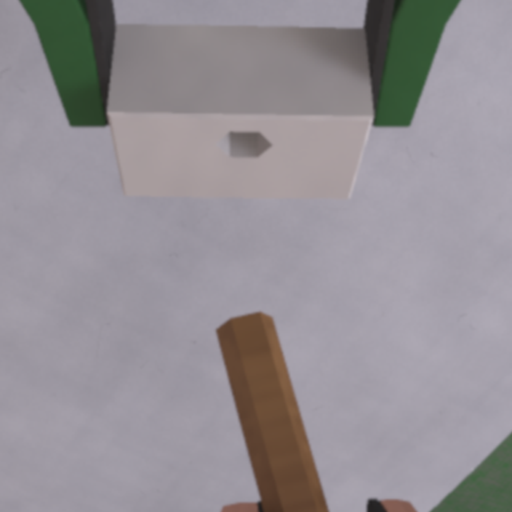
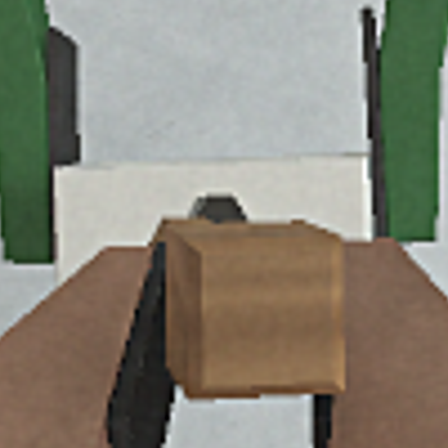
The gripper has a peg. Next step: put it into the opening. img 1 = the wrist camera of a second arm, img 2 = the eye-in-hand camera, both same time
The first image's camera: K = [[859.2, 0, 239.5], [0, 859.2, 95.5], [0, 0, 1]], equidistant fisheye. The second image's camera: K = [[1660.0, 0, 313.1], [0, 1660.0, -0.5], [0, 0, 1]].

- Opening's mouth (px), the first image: [244, 144]
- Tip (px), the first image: [244, 323]
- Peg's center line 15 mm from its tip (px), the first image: [272, 425]
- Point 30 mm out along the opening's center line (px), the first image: [244, 331]
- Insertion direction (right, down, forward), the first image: [0.00, -0.83, 0.56]
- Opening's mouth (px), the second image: [216, 226]
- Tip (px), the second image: [182, 250]
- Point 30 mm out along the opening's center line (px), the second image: [180, 250]
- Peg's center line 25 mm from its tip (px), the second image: [211, 273]
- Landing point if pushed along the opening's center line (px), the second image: [216, 227]
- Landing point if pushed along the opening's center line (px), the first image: [244, 145]

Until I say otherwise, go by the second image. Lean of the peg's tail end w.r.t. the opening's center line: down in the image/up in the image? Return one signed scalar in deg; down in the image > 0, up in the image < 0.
-1

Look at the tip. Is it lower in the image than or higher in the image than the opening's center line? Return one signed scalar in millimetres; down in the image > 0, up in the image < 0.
0

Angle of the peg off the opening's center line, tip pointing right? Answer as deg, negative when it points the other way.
-14

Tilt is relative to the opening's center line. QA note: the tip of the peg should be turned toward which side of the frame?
Right

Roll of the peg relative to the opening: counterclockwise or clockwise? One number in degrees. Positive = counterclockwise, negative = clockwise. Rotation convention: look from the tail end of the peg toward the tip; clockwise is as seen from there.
-1

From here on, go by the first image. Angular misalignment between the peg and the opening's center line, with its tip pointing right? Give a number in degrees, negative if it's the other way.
-14

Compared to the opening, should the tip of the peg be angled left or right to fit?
Right.
